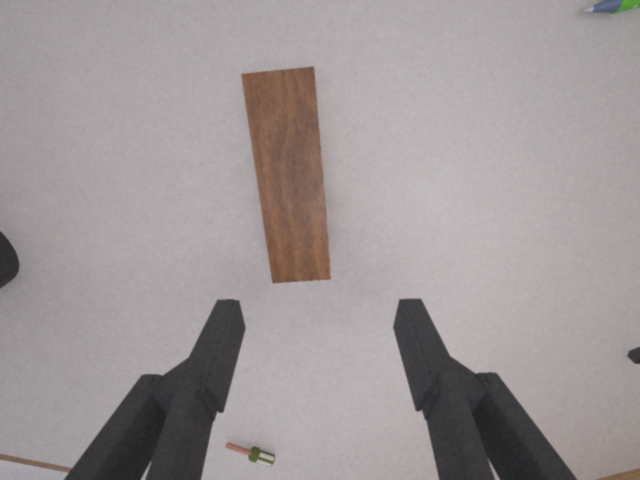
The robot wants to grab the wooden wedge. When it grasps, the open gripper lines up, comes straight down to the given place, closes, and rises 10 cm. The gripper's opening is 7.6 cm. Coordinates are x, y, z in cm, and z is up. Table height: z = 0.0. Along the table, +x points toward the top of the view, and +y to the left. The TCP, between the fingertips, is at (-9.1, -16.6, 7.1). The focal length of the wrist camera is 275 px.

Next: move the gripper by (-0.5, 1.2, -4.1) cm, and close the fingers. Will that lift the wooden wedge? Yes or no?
Yes

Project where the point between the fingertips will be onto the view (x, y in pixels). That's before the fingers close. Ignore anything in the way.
(300, 269)
